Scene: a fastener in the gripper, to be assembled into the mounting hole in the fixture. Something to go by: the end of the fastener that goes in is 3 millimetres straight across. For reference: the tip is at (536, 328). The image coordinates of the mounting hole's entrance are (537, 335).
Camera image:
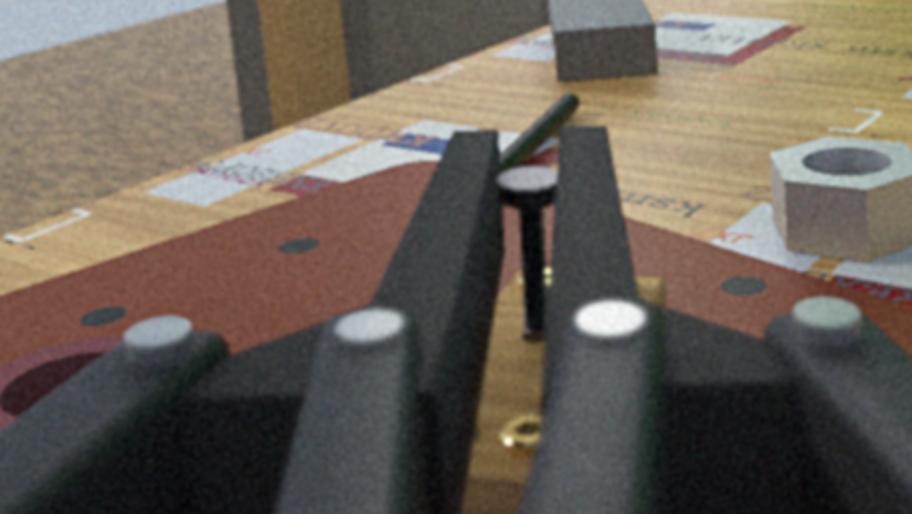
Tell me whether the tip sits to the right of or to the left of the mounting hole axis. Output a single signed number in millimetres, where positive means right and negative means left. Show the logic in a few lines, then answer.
Tip at (536, 328), mounting hole at (537, 335)
Gap along the axis ≈ 0.2 mm
Pushed straight in, it lands at (537, 330)
Its miss has a component of 0.0 px left
Scale that way ≈ 8.9 px/mm
Offset = 0.0 / 8.9 = 0.0 mm
=> 0.0

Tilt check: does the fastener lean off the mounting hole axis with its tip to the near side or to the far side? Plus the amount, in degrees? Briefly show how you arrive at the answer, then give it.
Tip at (536, 328)
10 mm back along its center line: (532, 245)
If it were straight, that would be at (530, 245)
The difference has a component of 0.1 px to the near side
At about 3.46 px/mm, that's 0.1 / 3.46 = 0.0 mm
Its top leans asin(0.0 / 10) = 0° that way
=> 0°

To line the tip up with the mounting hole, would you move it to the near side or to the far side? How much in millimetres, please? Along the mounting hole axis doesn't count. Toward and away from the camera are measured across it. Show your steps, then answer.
Tip at (536, 328), mounting hole at (537, 335)
Gap along the axis ≈ 0.2 mm
Pushed straight in, it lands at (537, 330)
Its miss has a component of 5.6 px to the far side
Scale that way ≈ 4.03 px/mm
Offset = 5.6 / 4.03 = 1.4 mm
=> near side, 1.4 mm
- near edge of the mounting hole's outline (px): (538, 342)
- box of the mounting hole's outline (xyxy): [523, 329, 551, 342]
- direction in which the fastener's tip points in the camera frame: [0.04, 0.98, 0.20]
